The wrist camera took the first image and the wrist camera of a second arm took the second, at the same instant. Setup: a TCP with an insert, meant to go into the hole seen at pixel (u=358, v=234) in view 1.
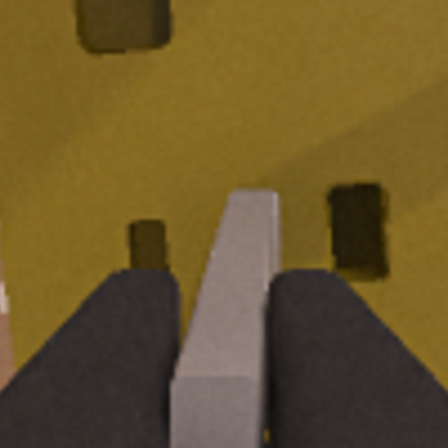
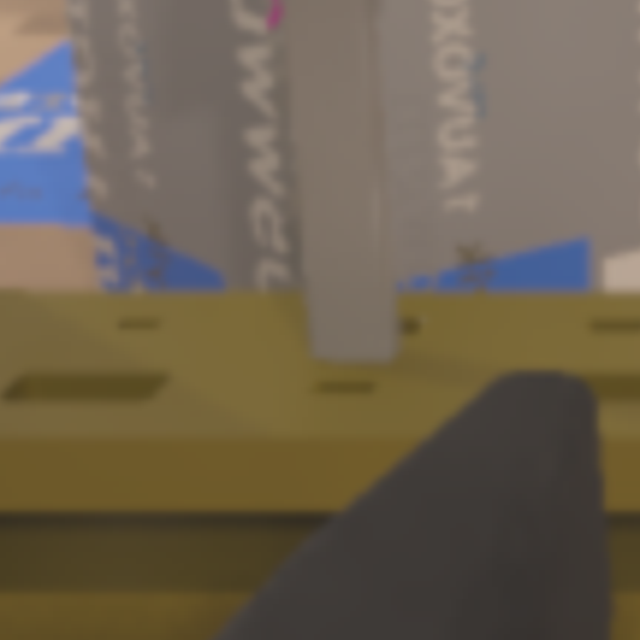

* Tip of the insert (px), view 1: [253, 237]
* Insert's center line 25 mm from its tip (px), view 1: [242, 300]
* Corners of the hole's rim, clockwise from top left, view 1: [327, 188], [382, 182], [390, 280], [335, 285]
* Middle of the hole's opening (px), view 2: [379, 324]
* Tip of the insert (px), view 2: [356, 352]
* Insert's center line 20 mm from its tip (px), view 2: [341, 162]
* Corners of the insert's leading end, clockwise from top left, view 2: [322, 342], [402, 345], [390, 362], [309, 358]
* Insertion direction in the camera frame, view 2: [-0.01, 0.93, 0.35]
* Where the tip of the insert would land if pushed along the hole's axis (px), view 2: [356, 354]
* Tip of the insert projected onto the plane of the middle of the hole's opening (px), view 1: [253, 237]
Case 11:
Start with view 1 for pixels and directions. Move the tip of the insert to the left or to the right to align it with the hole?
Right
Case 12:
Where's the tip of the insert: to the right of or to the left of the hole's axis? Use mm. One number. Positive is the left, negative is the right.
+9.0
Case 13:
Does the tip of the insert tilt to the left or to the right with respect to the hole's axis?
Right
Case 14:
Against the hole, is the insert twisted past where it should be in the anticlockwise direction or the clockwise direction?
clockwise
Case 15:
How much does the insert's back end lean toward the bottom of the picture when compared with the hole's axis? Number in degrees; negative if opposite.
+1
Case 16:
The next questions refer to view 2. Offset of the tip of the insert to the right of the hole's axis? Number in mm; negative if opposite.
-2.5
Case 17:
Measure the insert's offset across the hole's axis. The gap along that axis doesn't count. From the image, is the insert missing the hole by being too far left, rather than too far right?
Yes
